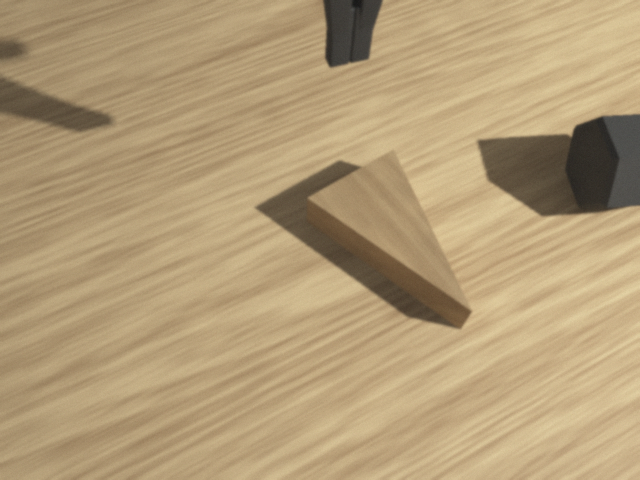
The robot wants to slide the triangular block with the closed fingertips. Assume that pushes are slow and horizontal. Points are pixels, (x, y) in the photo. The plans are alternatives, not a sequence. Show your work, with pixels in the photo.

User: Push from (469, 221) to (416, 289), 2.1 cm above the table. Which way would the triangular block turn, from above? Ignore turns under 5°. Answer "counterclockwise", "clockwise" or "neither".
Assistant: Center of mass: (385, 227)
Looking along the push, its line passes 4.0 cm left of the center of mass.
Pushing on the left turns it clockwise.
Answer: clockwise

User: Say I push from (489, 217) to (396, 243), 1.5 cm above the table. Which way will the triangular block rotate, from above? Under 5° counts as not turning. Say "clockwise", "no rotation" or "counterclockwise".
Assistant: Center of mass: (385, 227)
Looking along the push, its line passes 1.3 cm left of the center of mass.
Pushing on the left turns it clockwise.
Answer: clockwise

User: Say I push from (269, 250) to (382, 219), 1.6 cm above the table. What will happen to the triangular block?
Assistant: Center of mass: (385, 227)
Looking along the push, its line passes 0.5 cm left of the center of mass.
Pushing on the left turns it clockwise.
Answer: It slides, and turns clockwise by about 30° (seen from above).

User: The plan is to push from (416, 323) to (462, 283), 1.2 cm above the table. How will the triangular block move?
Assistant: Center of mass: (385, 227)
Looking along the push, its line passes 5.7 cm right of the center of mass.
Pushing on the right turns it counterclockwise.
Answer: It slides, and turns counterclockwise by about 25° (seen from above).

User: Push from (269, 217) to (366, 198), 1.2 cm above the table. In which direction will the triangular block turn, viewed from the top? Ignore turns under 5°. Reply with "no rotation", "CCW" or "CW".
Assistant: Center of mass: (385, 227)
Looking along the push, its line passes 2.5 cm left of the center of mass.
Pushing on the left turns it clockwise.
Answer: CW

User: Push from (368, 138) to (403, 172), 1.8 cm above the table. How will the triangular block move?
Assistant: Center of mass: (385, 227)
Looking along the push, its line passes 3.4 cm left of the center of mass.
Pushing on the left turns it clockwise.
Answer: It slides, and turns clockwise by about 15° (seen from above).
